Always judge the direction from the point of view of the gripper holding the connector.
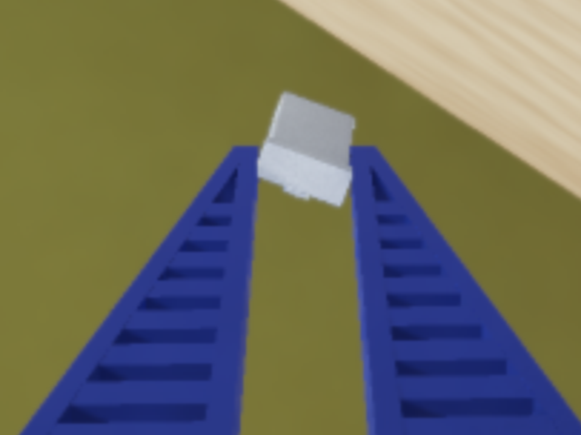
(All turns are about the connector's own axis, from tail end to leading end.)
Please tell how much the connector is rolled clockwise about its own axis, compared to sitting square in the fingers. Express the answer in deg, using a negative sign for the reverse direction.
19
